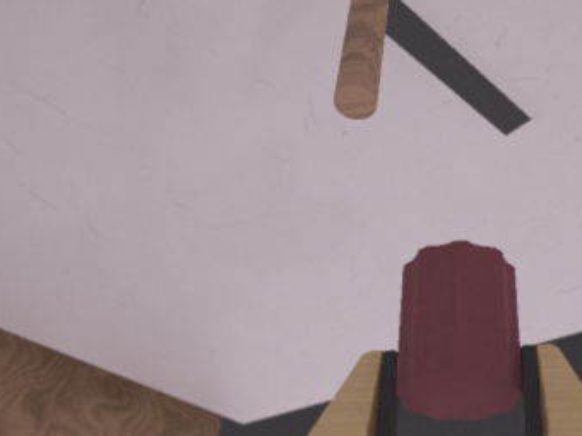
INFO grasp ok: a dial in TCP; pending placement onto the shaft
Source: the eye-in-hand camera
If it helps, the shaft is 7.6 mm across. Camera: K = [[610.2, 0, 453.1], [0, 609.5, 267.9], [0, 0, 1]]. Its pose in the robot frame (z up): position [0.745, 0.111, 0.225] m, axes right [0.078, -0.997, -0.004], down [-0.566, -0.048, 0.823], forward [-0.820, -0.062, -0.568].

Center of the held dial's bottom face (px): (459, 272)
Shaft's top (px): (355, 103)
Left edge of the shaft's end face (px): (333, 101)
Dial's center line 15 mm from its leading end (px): (459, 349)
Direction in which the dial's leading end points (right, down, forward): [0.00, -0.82, 0.57]
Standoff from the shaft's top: 23.9 mm
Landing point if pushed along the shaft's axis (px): (458, 173)
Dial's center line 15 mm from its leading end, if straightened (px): (459, 349)
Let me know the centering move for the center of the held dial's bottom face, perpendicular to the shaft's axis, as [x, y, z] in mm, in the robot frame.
[16.1, 19.6, 0.0]
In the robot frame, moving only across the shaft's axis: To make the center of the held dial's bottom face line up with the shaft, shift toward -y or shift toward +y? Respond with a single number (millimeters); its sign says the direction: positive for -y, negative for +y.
-19.6
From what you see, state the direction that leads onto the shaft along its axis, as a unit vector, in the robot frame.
[0.00, 0.00, -1.00]
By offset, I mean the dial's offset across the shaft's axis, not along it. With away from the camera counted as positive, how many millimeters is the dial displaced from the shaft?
15.6 mm
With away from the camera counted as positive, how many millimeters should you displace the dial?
-15.6 mm
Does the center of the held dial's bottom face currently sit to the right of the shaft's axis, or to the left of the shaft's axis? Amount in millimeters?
20.0 mm right
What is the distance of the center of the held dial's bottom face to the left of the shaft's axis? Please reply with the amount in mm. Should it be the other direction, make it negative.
-20.0
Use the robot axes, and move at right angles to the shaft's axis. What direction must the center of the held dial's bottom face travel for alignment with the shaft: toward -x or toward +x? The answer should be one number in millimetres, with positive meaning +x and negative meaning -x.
16.1
